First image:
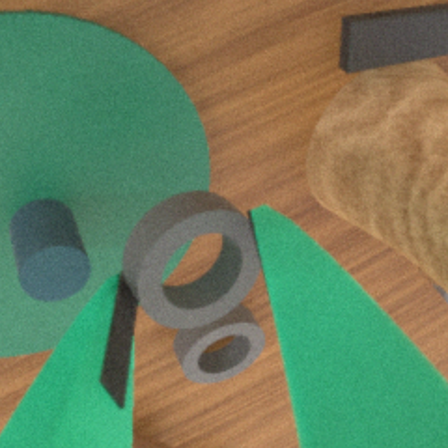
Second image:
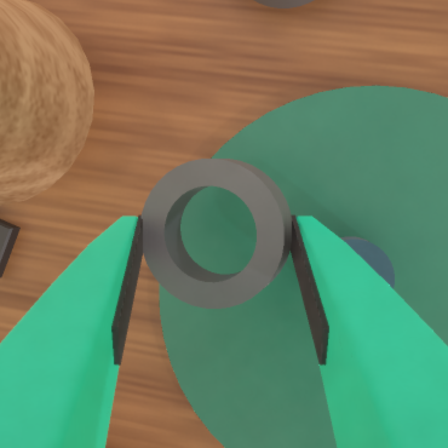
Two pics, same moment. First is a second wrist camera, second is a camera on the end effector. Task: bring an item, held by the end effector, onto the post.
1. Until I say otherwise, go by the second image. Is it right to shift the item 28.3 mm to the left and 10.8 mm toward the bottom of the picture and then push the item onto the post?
Not yet. That move goes the wrong way. Tilt the item's back end 8° to the right and 5° toward the top of the picture, pivoting on its leading end. Move the item 28.3 mm to the right and 10.8 mm toward the bottom of the picture. Then guide it straight on.
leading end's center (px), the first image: (184,250)
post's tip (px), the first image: (55,274)
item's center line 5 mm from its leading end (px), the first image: (193,261)
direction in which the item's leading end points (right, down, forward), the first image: [-0.41, -0.50, 0.76]
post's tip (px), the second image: (354,278)
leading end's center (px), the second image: (223,229)
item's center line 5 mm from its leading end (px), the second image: (216,231)
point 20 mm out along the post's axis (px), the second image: (359,288)
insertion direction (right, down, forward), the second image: [0.18, -0.01, 0.98]
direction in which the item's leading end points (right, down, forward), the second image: [0.30, -0.10, 0.95]
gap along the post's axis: 5.4 mm
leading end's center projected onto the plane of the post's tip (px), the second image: (226,229)
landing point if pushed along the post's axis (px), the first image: (176,236)
